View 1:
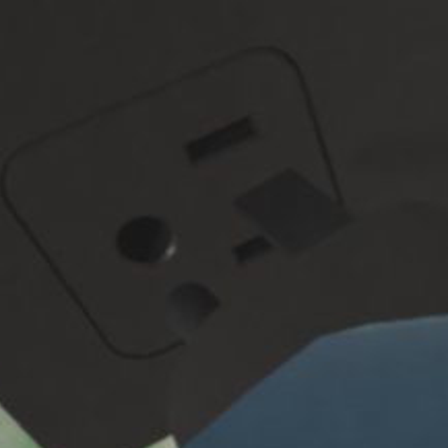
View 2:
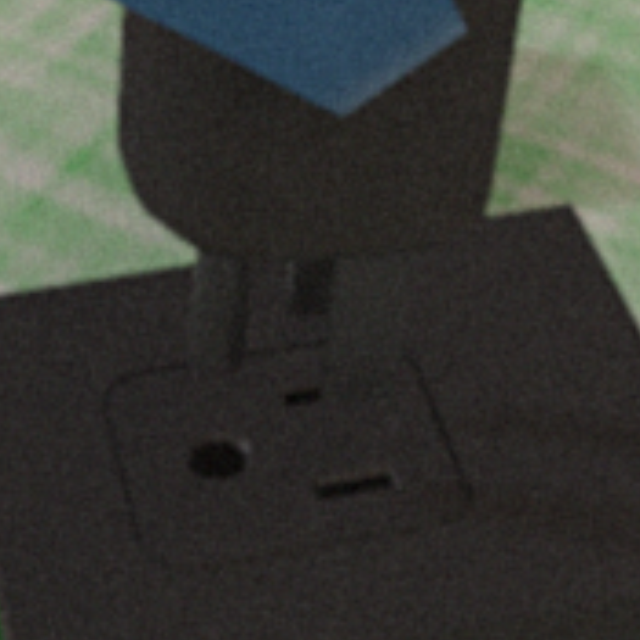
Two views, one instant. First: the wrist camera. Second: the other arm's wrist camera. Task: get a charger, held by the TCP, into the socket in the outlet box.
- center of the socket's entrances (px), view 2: (282, 445)
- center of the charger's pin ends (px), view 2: (281, 358)
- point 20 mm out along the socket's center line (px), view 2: (276, 269)
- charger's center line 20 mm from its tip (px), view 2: (302, 161)
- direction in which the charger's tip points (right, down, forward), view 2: [-0.08, 0.81, 0.58]
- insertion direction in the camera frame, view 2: [0.02, 0.77, 0.64]
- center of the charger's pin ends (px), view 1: (240, 271)
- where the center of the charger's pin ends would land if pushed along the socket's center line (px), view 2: (284, 445)
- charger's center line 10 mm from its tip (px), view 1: (293, 322)
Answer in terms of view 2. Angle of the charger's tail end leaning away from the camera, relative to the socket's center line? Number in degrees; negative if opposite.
4
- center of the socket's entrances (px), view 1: (200, 217)
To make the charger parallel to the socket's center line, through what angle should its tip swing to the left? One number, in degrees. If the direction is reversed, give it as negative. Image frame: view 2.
-6
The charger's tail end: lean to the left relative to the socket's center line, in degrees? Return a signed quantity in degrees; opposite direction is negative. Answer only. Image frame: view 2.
-6
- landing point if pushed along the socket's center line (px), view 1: (201, 216)
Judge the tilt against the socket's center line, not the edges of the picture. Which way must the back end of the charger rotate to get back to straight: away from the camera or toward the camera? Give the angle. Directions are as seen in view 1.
Away from the camera, 2°
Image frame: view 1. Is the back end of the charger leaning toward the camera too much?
Yes
